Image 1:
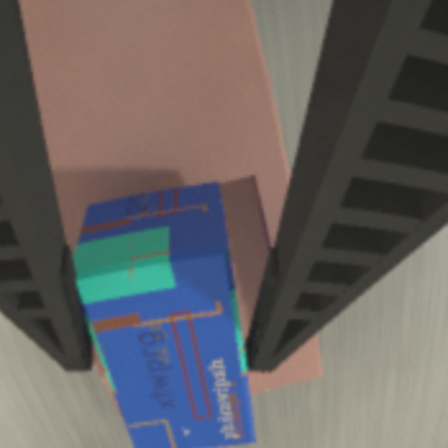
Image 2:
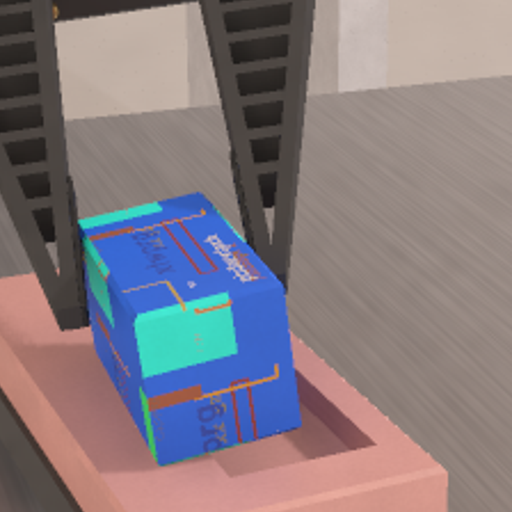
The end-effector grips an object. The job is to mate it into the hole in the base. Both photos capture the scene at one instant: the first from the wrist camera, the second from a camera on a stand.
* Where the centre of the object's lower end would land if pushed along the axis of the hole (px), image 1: [174, 281]
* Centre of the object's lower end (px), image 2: [193, 391]
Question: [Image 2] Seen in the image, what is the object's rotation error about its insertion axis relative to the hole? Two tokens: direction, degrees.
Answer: clockwise 5.4
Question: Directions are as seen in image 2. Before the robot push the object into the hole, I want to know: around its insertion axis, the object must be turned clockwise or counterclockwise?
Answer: Counterclockwise
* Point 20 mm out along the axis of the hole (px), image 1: [236, 342]
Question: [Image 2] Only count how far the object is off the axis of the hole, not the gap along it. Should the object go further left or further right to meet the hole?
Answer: right
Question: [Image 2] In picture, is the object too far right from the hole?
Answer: No
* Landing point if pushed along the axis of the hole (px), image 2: [193, 400]
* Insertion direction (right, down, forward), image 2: [0.00, 0.93, 0.36]
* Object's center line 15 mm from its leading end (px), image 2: [181, 312]
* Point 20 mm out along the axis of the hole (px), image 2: [246, 294]
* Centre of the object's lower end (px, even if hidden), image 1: [175, 285]
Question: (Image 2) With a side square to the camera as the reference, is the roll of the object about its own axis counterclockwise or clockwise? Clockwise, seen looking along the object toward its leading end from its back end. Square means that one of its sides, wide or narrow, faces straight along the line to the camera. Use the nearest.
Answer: Counterclockwise
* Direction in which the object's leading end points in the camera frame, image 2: [0.12, 0.91, 0.41]
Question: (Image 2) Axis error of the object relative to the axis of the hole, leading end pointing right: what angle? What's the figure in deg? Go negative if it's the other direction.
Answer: 6.6
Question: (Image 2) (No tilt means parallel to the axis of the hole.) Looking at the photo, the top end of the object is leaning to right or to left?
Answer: left
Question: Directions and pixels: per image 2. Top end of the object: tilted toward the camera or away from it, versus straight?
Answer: Toward
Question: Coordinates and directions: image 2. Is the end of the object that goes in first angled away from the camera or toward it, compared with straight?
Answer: away
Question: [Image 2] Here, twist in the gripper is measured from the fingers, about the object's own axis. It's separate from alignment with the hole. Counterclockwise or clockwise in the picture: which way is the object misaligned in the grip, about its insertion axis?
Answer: counterclockwise
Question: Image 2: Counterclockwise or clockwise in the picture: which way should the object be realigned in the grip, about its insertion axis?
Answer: clockwise
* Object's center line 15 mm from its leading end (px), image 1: [175, 328]
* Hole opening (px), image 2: [248, 402]
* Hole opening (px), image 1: [217, 287]
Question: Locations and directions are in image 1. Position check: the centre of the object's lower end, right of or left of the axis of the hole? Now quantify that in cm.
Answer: 0.83 cm left
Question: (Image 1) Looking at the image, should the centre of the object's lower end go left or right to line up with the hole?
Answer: Right
